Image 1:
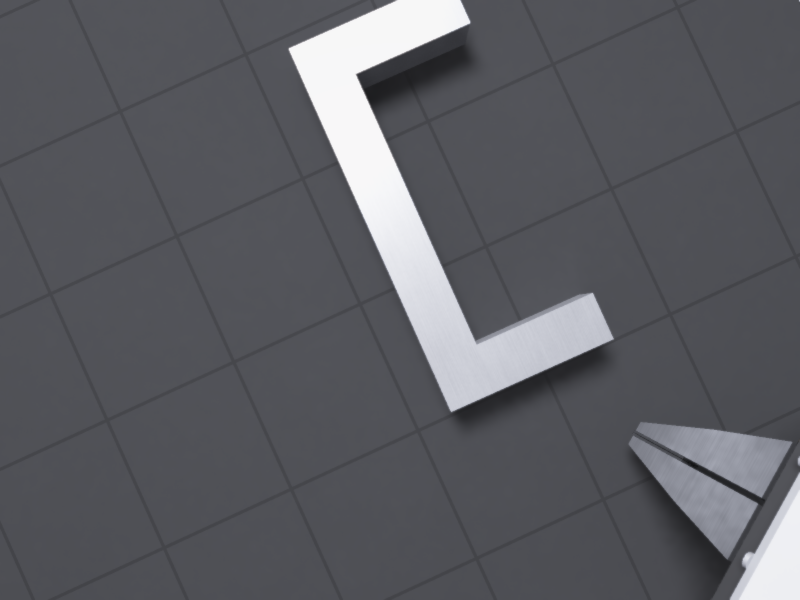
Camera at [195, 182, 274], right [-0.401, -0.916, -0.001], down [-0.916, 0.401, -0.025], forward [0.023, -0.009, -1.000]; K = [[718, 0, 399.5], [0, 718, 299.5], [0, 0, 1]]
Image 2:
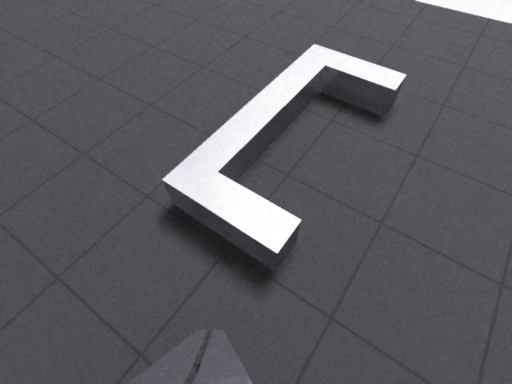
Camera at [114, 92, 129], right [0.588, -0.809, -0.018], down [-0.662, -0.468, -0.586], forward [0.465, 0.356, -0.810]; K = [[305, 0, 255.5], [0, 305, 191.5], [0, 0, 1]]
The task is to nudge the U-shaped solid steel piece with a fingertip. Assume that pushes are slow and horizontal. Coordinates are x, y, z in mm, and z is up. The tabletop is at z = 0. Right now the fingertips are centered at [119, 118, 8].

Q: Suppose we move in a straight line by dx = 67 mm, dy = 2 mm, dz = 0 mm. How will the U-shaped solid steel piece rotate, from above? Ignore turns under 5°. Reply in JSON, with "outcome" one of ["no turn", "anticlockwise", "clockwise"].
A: {"outcome": "anticlockwise"}
